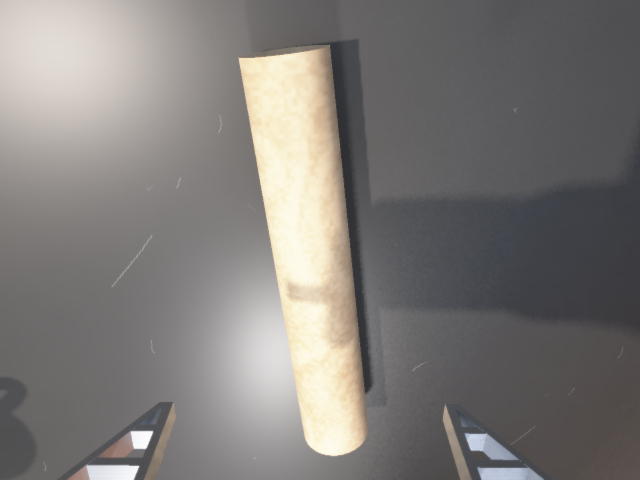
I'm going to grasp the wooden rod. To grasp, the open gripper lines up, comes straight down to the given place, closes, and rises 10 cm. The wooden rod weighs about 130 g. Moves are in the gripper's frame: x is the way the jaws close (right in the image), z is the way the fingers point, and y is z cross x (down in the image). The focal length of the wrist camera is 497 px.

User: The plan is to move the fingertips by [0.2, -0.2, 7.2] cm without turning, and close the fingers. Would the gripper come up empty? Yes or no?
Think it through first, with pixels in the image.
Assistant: Open fingertips: [219, 291] and [413, 293]
Their height above the table: 3.5 cm
Way in: clear.
The fingers overlap it by 0.2 cm from their tips.
They meet a corner or a slope.
That's too steep for friction to hold.
Answer: Yes
